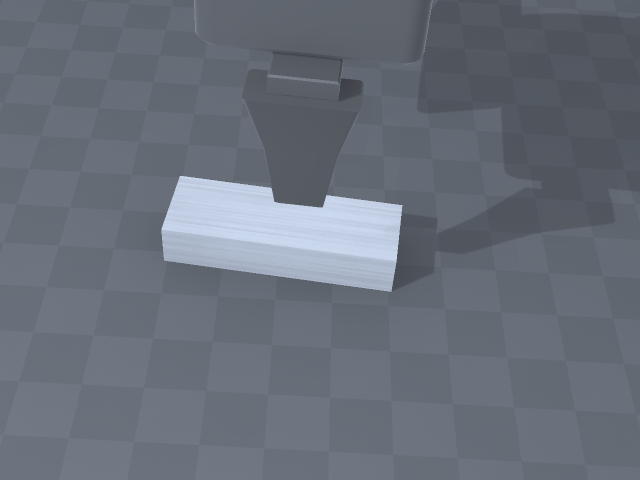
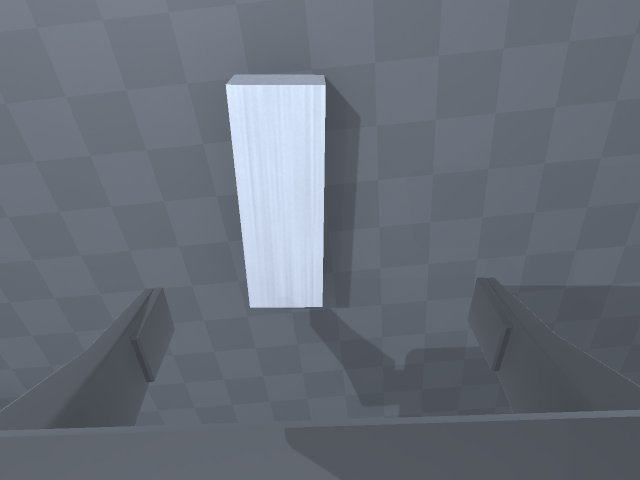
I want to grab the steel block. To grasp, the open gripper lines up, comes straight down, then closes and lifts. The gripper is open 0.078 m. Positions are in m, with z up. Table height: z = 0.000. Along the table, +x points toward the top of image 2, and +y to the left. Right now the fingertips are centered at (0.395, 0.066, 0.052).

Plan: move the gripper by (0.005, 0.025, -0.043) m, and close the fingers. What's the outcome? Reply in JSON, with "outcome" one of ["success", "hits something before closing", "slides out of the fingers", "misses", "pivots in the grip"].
{"outcome": "success"}

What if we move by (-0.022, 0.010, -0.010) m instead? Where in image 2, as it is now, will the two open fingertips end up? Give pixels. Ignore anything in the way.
(160, 339) and (413, 331)

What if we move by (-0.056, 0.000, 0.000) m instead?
(202, 437) and (438, 429)
